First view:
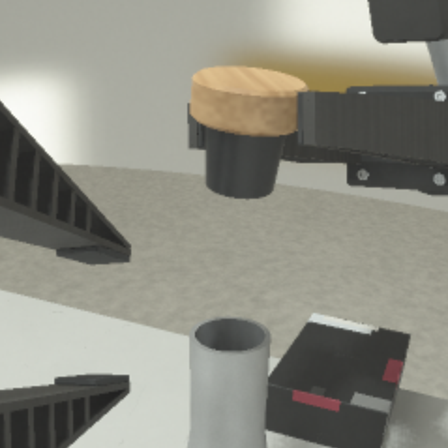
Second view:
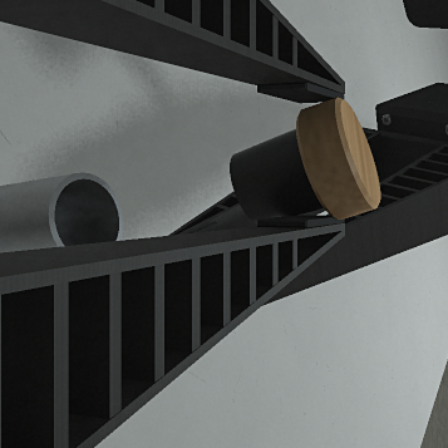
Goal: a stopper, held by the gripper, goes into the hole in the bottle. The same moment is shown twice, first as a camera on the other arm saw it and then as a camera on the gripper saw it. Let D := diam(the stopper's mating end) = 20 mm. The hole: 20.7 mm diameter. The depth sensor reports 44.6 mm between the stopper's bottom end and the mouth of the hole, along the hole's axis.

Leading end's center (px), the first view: [239, 184]
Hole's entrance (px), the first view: [230, 334]
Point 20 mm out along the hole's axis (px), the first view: [231, 270]
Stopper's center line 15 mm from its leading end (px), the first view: [245, 130]
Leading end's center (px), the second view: [249, 188]
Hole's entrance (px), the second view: [89, 219]
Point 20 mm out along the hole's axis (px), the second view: [159, 208]
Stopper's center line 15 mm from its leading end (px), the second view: [307, 169]
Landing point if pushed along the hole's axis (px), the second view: [87, 213]
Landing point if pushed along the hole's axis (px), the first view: [234, 335]
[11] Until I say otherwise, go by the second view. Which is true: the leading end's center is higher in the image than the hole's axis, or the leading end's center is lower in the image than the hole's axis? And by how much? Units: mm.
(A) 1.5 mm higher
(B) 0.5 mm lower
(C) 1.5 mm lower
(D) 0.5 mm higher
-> A
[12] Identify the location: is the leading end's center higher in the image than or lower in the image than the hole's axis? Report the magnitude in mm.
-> 1.5 mm higher
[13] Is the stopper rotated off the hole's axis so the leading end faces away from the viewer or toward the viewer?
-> Toward
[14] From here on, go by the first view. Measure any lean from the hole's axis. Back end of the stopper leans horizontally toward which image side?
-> Right
